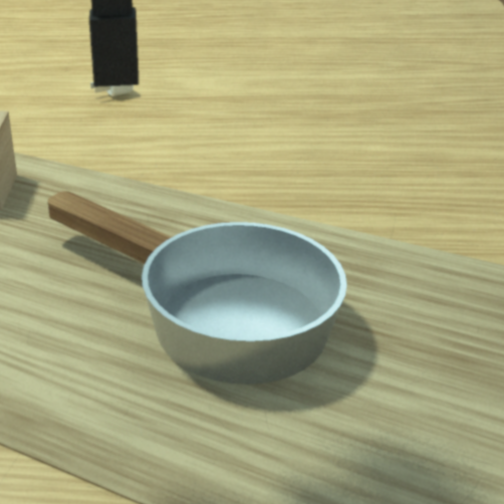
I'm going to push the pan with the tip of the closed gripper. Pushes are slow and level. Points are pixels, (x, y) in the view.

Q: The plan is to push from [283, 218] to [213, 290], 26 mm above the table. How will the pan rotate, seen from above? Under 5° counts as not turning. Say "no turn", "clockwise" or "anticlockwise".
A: anticlockwise
